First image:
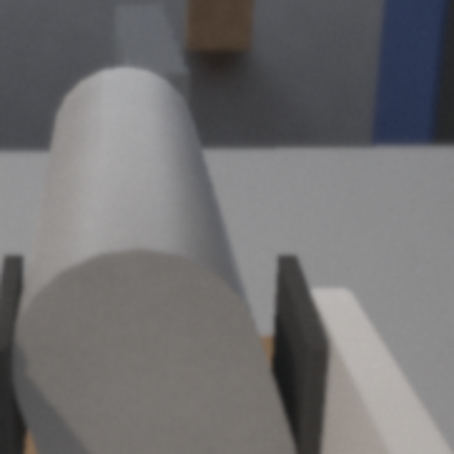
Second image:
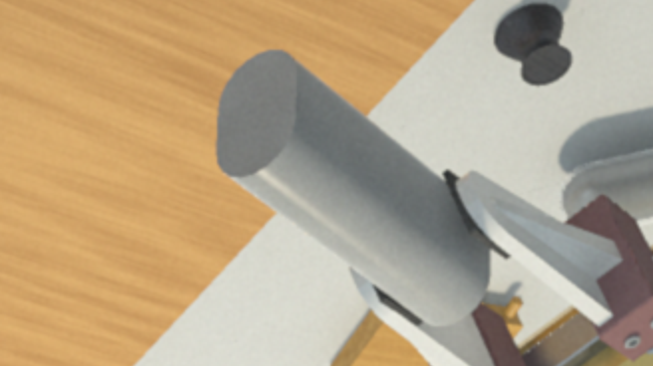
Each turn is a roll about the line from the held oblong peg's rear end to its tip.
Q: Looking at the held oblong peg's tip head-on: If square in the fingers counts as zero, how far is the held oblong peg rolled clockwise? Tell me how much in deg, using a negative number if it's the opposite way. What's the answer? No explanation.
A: 18

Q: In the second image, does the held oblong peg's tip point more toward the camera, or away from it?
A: toward

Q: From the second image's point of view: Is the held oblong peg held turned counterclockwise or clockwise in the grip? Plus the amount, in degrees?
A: clockwise, 18°

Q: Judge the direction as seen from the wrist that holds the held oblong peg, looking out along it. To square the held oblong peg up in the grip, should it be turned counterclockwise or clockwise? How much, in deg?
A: clockwise, 18°
